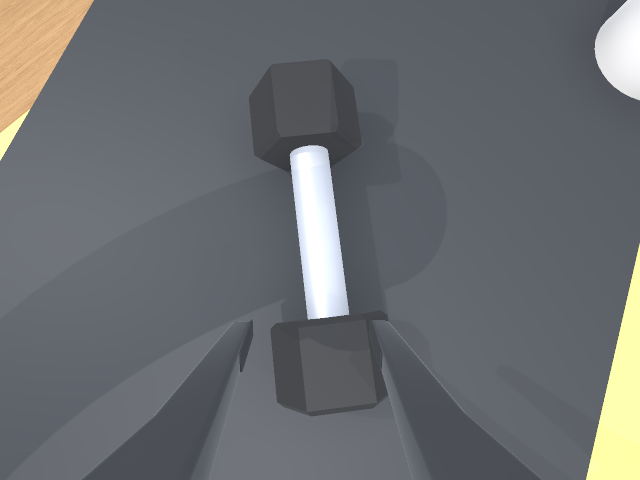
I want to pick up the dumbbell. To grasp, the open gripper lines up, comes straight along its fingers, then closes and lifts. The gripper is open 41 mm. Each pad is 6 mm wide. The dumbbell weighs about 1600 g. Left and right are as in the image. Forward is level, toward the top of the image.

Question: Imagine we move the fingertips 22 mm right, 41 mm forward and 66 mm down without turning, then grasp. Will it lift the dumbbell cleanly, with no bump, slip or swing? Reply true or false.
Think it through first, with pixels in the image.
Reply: Open fingertips: (314, 244) and (389, 244)
Their height above the table: 47 mm
Way in: clear.
Between the pads: nothing. They close 6 mm short of it.
Answer: false
